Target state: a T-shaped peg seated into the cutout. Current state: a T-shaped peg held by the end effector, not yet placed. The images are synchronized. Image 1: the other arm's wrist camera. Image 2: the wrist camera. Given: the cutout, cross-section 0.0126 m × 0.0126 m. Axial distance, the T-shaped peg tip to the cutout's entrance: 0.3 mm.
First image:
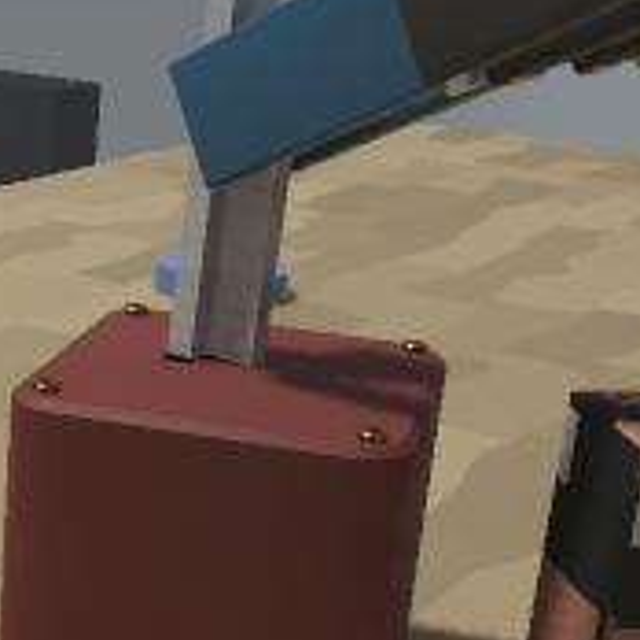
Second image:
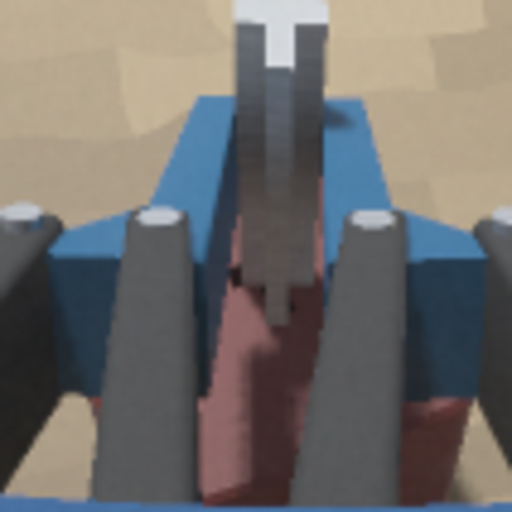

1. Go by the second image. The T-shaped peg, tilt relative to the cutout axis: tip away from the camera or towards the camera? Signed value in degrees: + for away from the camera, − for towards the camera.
1

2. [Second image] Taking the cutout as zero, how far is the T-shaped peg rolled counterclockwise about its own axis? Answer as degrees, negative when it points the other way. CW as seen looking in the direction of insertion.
-23

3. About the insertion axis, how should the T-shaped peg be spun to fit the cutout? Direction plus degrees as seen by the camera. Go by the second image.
CCW 23°

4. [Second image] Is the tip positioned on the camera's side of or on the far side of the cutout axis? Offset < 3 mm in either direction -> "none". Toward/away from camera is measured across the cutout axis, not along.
none

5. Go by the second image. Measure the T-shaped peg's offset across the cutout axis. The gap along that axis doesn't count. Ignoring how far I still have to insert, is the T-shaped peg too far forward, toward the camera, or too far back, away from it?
It's too far forward.

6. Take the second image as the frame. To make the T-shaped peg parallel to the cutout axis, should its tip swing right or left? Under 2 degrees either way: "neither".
neither
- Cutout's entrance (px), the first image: (209, 355)
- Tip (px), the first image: (223, 355)
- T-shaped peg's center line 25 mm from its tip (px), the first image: (245, 188)
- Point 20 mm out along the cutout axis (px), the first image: (222, 223)
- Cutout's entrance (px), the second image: (271, 285)
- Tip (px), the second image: (277, 293)
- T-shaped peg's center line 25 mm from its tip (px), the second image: (278, 207)
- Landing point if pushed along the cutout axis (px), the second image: (277, 294)
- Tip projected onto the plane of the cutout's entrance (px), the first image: (223, 357)
